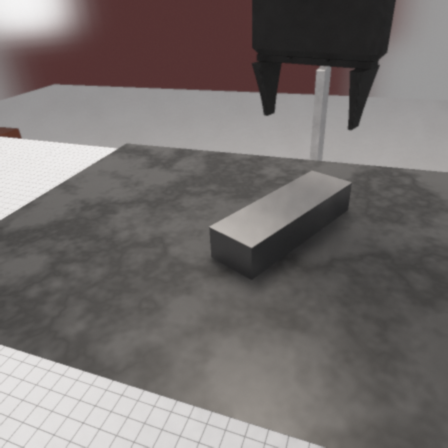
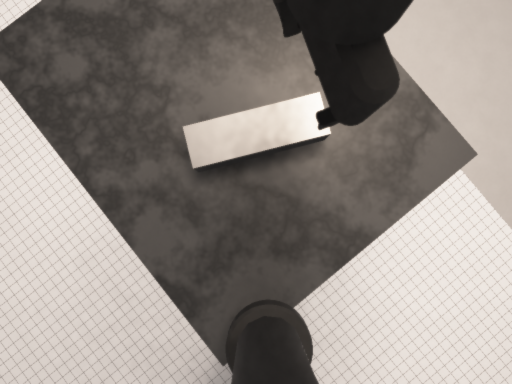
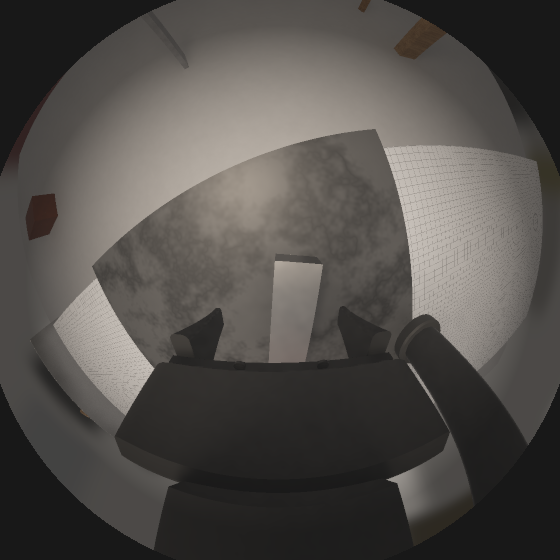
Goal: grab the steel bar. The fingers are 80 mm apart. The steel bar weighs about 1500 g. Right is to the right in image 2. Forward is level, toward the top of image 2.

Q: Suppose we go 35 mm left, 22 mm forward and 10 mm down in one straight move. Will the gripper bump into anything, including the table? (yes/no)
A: no
